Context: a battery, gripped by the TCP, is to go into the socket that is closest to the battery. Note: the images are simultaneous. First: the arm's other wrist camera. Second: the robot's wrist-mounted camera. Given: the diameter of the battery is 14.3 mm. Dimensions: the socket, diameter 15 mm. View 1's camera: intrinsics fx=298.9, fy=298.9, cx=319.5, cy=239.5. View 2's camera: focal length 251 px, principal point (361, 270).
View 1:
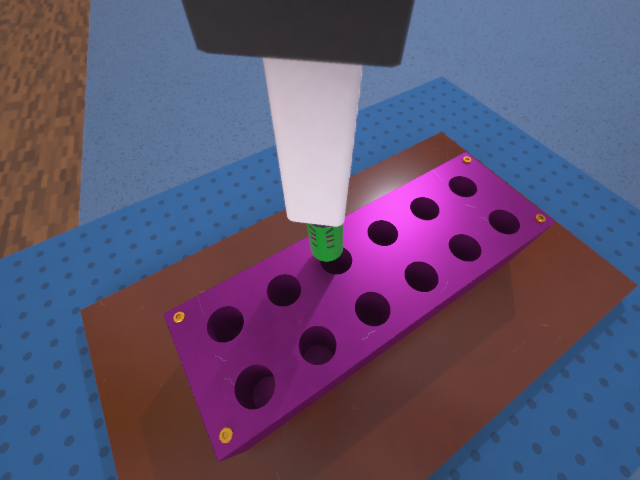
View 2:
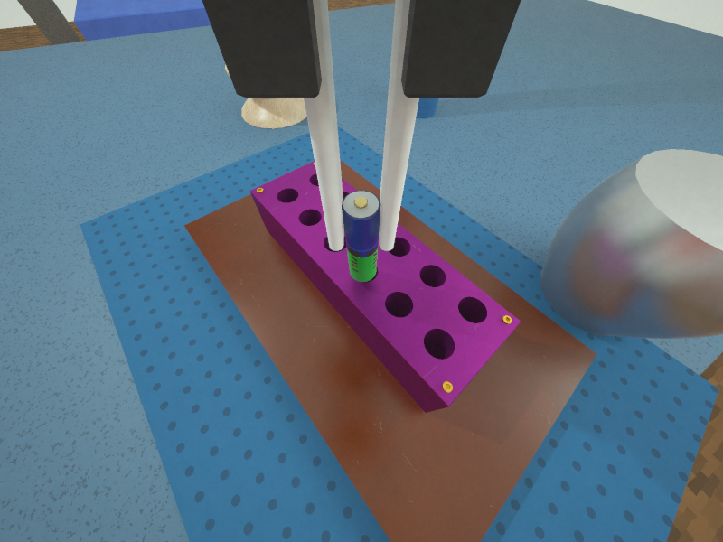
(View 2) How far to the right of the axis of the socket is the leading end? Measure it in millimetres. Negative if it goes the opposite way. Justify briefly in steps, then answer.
Leading end at (363, 270), socket at (364, 270)
Gap along the axis ≈ 7.6 mm
Pushed straight in, it lands at (362, 277)
Its miss has a component of 2.0 px to the left
Scale that way ≈ 1.77 px/mm
Offset = 2.0 / 1.77 = 1.1 mm
Final answer: -1.1

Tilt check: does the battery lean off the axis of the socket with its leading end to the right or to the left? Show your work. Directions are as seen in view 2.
Leading end at (363, 270)
50 mm back along its center line: (361, 203)
If it were straight, that would be at (366, 197)
The difference has a component of 5.1 px to the left
At about 2.75 px/mm, that's 5.1 / 2.75 = 1.9 mm
Its top leans asin(1.9 / 50) = 2° that way, so its leading end points to the right
Final answer: right

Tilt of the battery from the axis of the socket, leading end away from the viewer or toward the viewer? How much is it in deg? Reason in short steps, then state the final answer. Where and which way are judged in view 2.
Leading end at (363, 270)
50 mm back along its center line: (361, 203)
If it were straight, that would be at (366, 197)
The difference has a component of 6.7 px toward the viewer
At about 1.9 px/mm, that's 6.7 / 1.9 = 3.5 mm
Its top leans asin(3.5 / 50) = 4° that way, so its leading end points away from the viewer
Final answer: 4° away

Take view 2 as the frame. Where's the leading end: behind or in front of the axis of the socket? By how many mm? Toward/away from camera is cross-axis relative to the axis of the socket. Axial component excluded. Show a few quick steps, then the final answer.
View 2: leading end at (363, 270), socket at (364, 270)
View 1: leading end at (326, 247), socket at (336, 259)
Let g be the gap along the axis, d the offset away from view 2's camera, and s the offset to the right in view 2
s ≈ -1.1 mm
In view 2 it looks 0.2 mm out along the axis: 0.54 g + 0.84 d + 0.01 s = 0.2
In view 1 it looks -4.5 mm across the axis (right is positive): 1.0 d - 0.09 s = -4.5
Solving: g = 7.5 mm, d = -4.6 mm
Final answer: 4.6 mm in front
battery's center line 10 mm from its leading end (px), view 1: (325, 234)
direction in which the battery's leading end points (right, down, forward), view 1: [0.07, 0.56, 0.83]
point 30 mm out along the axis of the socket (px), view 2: (367, 236)
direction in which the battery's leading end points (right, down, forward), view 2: [0.02, 0.48, 0.88]
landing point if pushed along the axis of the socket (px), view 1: (326, 255)
